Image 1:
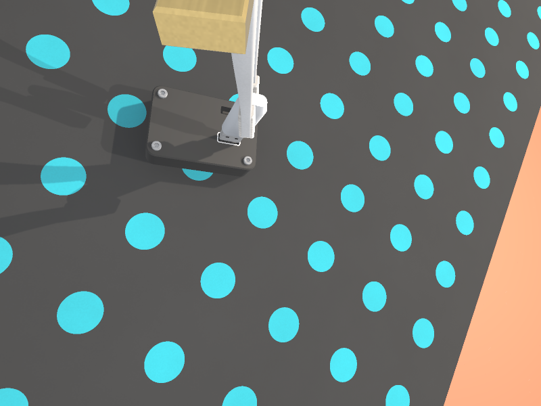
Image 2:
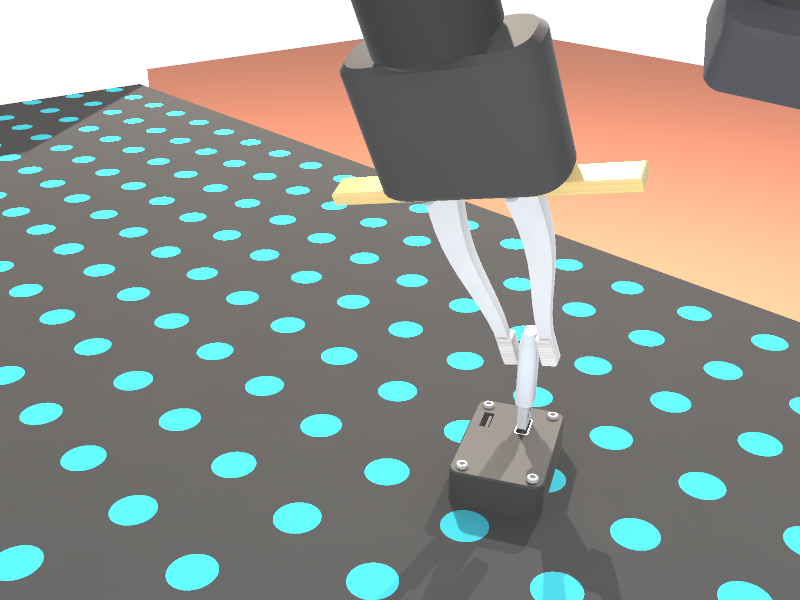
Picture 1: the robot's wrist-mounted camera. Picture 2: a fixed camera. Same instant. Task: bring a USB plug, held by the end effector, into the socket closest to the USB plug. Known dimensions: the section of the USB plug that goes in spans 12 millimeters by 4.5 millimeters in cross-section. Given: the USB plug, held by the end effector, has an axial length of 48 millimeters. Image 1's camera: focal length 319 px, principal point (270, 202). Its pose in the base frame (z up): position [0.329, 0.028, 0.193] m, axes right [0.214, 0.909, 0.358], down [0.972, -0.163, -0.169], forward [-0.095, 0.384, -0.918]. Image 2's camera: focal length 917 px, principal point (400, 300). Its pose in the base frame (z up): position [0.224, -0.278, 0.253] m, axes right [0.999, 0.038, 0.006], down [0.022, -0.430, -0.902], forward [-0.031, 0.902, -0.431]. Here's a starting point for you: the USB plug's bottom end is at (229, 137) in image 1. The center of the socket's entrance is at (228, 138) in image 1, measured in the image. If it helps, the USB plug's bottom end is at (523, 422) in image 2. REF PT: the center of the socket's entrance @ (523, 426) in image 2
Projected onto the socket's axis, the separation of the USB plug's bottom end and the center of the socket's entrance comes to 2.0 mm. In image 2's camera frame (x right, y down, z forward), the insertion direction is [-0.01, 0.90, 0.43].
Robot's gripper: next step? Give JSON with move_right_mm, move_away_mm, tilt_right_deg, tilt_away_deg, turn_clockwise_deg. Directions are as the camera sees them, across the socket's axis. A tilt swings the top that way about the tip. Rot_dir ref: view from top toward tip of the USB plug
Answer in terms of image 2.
{"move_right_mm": 0.0, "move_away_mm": 0.0, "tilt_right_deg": 0, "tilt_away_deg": 0, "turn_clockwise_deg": 0}

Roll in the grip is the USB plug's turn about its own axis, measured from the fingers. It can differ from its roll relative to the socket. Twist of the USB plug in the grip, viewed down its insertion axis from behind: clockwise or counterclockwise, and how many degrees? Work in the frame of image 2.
Counterclockwise 7°

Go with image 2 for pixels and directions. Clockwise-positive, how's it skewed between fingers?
-7°
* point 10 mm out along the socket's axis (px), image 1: (233, 132)
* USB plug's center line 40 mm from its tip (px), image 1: (250, 107)
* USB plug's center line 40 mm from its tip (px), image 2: (529, 346)
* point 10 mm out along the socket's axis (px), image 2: (524, 407)
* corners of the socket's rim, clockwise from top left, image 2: (520, 418), (531, 420), (526, 434), (515, 432)
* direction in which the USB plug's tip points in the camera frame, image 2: [-0.01, 0.90, 0.43]
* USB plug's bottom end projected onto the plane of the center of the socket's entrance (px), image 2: (523, 426)
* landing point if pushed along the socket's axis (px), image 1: (228, 138)
